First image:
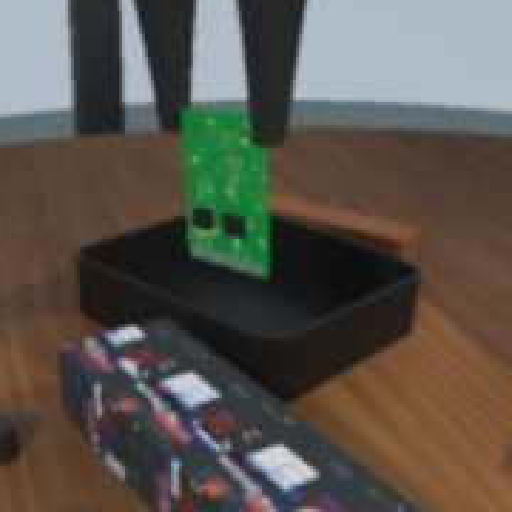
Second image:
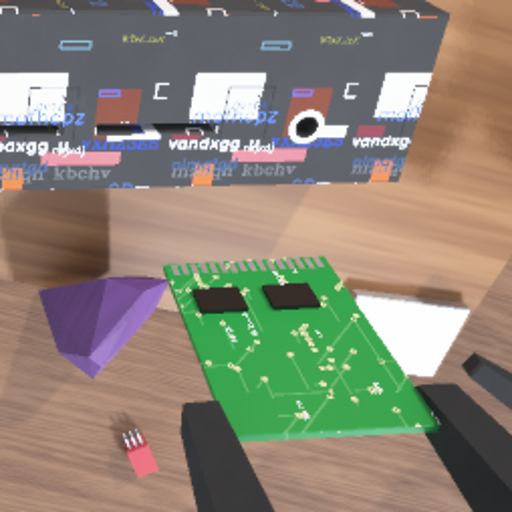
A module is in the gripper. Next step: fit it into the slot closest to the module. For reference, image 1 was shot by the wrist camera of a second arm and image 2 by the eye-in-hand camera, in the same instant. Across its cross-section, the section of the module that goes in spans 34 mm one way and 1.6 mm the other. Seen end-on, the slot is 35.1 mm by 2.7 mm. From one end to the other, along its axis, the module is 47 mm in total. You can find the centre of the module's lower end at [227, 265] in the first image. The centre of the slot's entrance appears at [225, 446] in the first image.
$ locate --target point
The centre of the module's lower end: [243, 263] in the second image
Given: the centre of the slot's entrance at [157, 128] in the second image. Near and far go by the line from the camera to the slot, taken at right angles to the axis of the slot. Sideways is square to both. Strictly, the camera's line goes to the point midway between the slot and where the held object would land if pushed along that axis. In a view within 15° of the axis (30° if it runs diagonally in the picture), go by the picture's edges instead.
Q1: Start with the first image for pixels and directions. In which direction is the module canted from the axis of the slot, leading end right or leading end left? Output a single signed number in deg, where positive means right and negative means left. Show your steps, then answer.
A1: Leading end at [227, 265]
30 mm back along its center line: [223, 167]
If it were straight, that would be at [230, 169]
The difference has a component of 6.7 px left
At about 3.53 px/mm, that's 6.7 / 3.53 = 1.9 mm
Its rear end leans asin(1.9 / 30) = 4° that way, so its leading end points right
Answer: 4

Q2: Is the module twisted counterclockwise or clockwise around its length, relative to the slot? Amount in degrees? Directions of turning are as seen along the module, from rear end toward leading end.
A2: 6 degrees counterclockwise

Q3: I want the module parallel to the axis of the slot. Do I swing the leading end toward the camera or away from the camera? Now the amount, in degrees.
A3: 5 degrees away

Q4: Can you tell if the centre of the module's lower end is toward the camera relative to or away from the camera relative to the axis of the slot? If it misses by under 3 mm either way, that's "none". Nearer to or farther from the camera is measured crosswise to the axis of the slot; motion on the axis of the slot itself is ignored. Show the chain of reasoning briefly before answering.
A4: The first image: leading end at [227, 265], slot at [225, 446]
The second image: leading end at [243, 263], slot at [157, 128]
Let g be the gap along the axis, d the offset away from the first image's camera, and s the offset to the right in the first image
s ≈ -1.5 mm
In the first image it looks 54.2 mm out along the axis: 0.81 g + 0.59 d = 54.2
In the second image it looks 33.2 mm out along the axis: 0.56 g - 0.81 d - 0.2 s = 33.2
Solving: g = 64.2 mm, d = 3.8 mm
Answer: Away
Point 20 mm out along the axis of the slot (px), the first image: [228, 397]
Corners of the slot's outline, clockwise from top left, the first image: [194, 423], [200, 420], [259, 472], [253, 475]
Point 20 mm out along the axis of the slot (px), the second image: [183, 163]
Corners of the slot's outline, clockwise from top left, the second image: [97, 125], [217, 123], [215, 132], [96, 133]
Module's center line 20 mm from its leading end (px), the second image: [276, 325]
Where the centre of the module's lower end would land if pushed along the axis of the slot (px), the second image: [145, 126]
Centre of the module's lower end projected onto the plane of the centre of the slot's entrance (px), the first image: [221, 440]

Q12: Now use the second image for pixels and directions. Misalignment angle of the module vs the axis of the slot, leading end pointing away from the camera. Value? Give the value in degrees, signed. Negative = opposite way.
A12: 4
